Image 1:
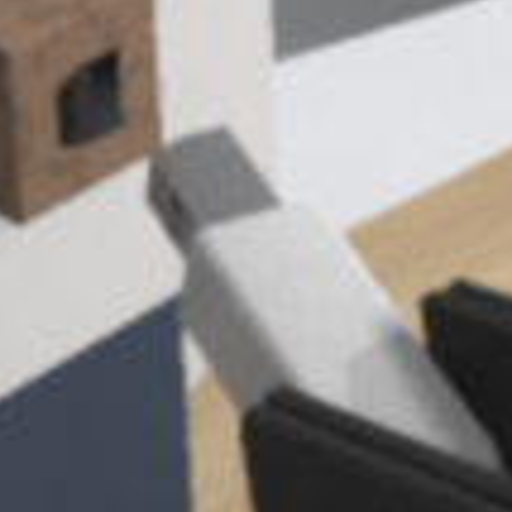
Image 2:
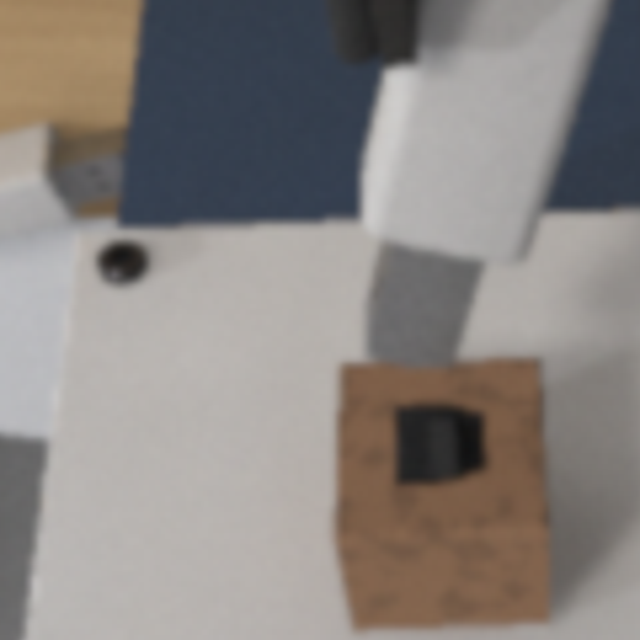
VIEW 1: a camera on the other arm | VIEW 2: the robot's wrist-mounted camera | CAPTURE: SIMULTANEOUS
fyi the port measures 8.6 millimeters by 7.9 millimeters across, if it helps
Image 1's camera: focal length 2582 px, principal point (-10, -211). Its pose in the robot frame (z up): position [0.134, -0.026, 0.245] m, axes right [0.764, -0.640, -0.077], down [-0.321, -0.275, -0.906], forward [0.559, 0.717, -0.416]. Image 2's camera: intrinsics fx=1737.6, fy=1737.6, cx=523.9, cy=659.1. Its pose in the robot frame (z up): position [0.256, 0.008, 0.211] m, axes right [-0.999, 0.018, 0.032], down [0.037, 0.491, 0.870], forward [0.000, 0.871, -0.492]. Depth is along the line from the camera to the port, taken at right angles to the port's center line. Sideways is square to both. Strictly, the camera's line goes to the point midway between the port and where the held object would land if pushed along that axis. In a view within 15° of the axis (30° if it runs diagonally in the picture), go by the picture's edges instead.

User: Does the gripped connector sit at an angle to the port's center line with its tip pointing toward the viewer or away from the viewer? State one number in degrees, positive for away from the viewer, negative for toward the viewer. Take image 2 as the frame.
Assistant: -12

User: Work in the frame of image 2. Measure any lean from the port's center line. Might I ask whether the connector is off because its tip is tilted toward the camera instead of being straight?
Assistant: Yes

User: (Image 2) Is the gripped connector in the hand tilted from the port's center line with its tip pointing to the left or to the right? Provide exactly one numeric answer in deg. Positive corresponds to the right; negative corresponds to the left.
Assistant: -18

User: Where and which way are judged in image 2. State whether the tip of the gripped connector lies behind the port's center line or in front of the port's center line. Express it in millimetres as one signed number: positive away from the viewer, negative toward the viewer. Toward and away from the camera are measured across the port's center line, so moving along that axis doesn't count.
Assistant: 3

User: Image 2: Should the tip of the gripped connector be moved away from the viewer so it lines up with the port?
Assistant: No

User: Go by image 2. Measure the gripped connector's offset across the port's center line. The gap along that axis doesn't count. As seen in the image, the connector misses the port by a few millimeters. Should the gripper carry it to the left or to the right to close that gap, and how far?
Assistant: To the right, 2 mm
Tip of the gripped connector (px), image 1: (183, 165)
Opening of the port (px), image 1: (89, 102)
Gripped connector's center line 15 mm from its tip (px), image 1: (262, 282)
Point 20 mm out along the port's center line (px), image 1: (247, 188)
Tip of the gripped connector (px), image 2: (409, 338)
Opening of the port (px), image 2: (440, 442)
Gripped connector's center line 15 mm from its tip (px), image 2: (453, 180)
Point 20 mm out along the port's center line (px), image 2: (424, 283)
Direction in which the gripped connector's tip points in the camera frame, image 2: [-0.27, 0.66, 0.70]
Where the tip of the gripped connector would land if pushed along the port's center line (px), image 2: (417, 414)
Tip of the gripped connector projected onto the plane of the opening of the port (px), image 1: (107, 123)

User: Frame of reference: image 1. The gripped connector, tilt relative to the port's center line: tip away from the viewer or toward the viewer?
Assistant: Away

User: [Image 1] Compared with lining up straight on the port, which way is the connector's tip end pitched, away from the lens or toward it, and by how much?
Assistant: Away from the lens, 3°
